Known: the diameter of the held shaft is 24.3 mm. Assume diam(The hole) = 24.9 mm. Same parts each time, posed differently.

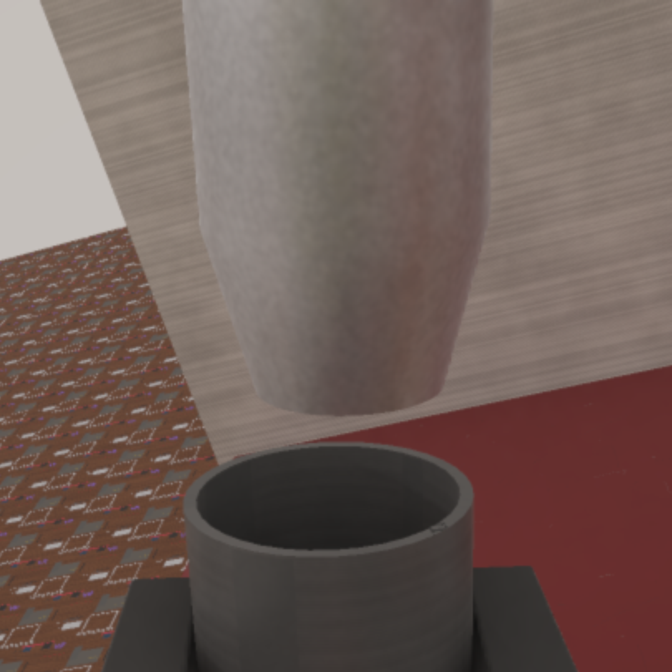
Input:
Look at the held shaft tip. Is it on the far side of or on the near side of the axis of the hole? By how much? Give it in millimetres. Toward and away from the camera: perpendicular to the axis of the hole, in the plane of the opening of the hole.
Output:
3.0 mm to the near side
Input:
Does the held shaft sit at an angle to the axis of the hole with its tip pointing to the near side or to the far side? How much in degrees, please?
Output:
0°
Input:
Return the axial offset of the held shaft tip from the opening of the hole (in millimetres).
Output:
11.6

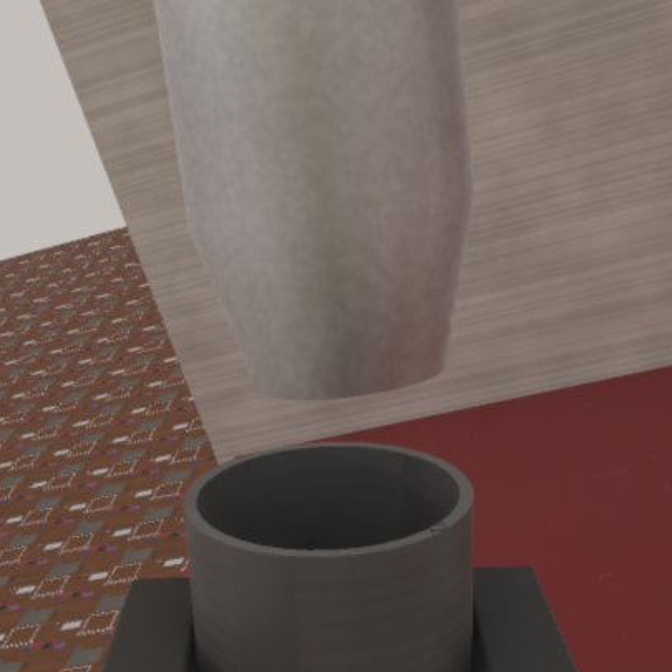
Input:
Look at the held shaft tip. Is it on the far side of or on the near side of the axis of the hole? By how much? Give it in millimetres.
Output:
3.2 mm to the near side
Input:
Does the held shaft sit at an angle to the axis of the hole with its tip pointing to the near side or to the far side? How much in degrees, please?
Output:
6° to the near side
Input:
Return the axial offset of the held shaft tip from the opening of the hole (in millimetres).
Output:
12.4

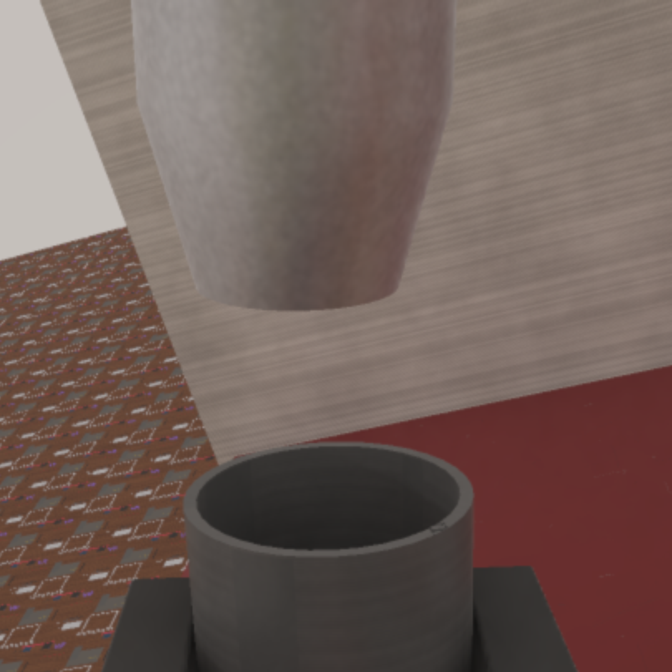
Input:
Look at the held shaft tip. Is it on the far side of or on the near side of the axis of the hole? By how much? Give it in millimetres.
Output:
7.1 mm to the near side
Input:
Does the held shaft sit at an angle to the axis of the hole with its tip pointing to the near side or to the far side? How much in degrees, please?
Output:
1° to the far side
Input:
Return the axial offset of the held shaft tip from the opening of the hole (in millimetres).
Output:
21.8

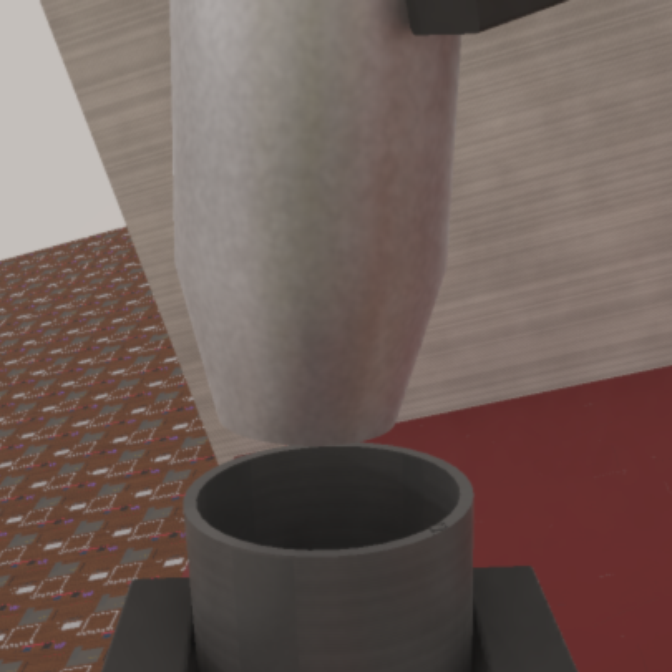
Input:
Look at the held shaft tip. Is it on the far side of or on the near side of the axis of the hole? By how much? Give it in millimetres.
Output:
2.0 mm to the far side
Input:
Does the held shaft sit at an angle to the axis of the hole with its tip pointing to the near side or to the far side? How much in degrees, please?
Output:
1° to the near side
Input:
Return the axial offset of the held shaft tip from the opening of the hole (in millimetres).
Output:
7.0

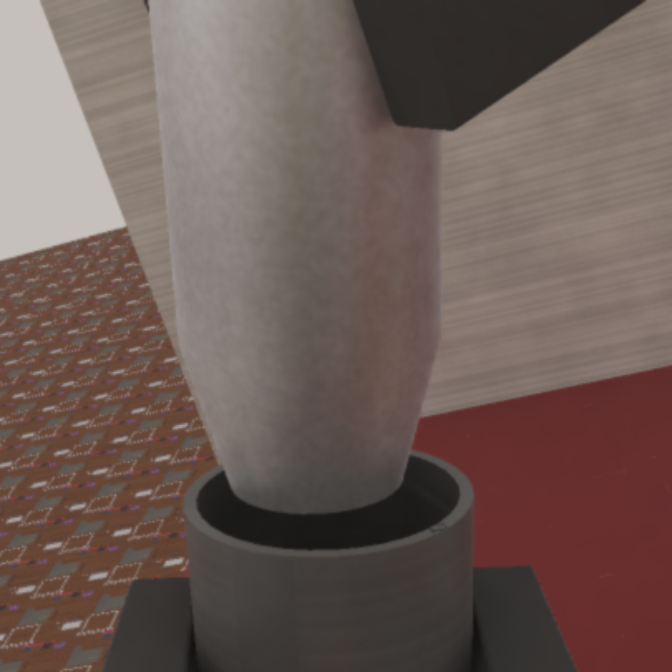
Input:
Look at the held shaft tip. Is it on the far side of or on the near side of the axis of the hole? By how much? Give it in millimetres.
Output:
3.3 mm to the far side
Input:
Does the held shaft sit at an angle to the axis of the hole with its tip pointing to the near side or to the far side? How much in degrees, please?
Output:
0°
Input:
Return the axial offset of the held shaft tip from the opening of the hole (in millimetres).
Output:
0.1

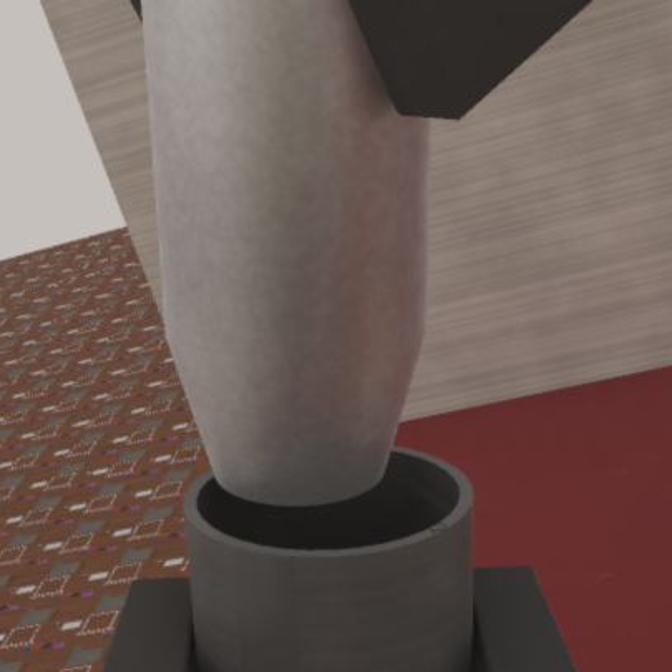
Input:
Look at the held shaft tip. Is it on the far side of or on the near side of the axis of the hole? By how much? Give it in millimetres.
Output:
5.1 mm to the far side
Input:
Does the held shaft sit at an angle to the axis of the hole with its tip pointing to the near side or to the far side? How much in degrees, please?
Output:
2° to the far side
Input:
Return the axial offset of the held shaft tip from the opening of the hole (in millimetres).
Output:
0.5

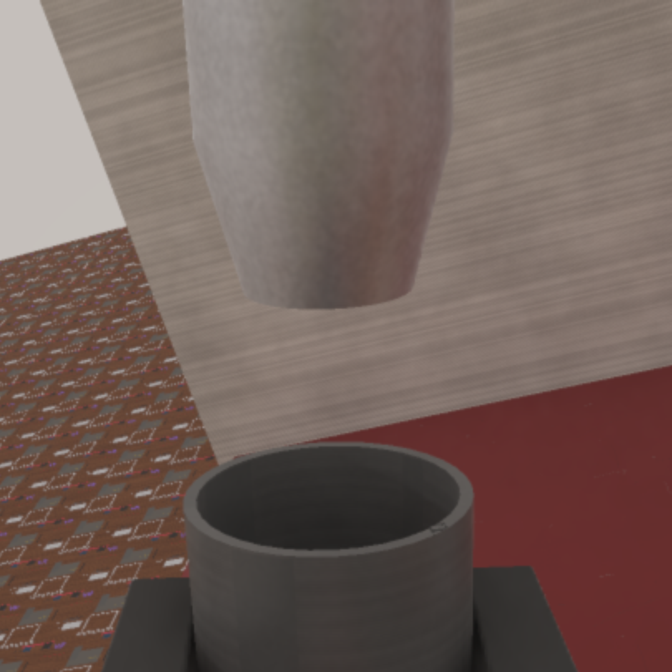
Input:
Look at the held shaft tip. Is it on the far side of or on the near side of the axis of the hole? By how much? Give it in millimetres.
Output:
11.7 mm to the far side
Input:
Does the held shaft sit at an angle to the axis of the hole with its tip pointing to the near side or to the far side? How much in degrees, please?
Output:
0°
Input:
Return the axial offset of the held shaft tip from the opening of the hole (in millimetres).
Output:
16.9

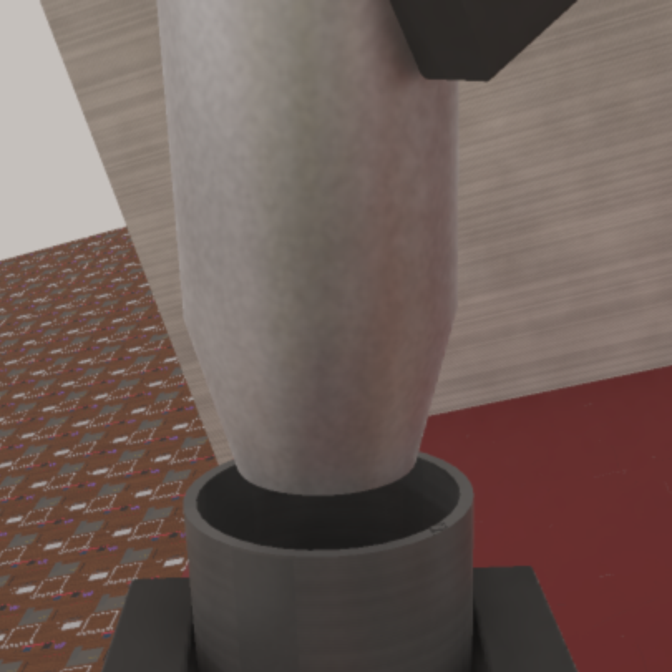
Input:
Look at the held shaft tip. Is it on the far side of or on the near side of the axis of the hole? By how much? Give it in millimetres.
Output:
0.0 mm
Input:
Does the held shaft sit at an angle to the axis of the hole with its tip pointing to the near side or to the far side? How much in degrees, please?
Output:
0°
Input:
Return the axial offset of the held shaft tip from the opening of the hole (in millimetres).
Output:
3.3
